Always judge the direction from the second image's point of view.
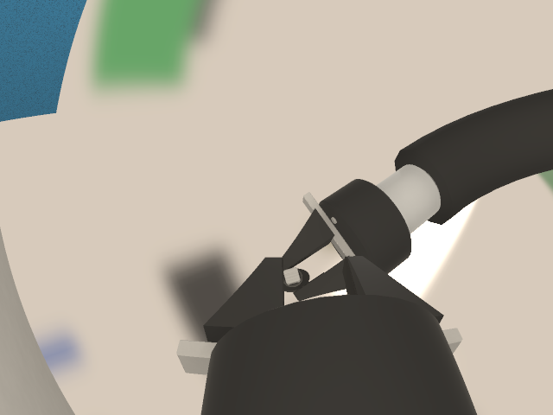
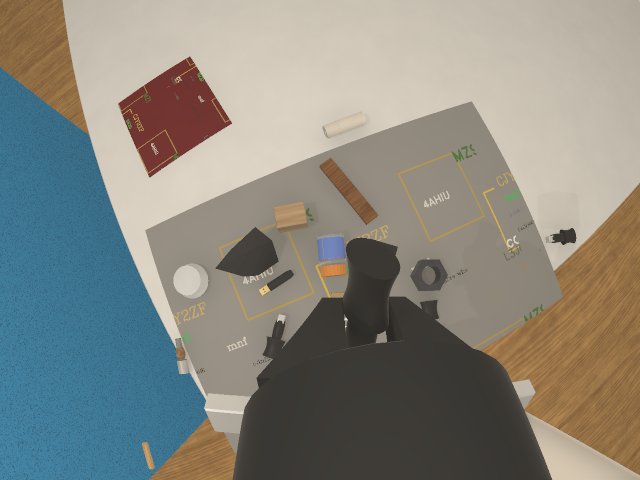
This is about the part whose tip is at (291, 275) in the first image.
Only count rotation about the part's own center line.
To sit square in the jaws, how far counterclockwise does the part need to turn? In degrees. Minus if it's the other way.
-18
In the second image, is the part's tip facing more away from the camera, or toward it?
Away
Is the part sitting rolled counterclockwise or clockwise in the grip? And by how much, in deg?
Counterclockwise, 18 deg
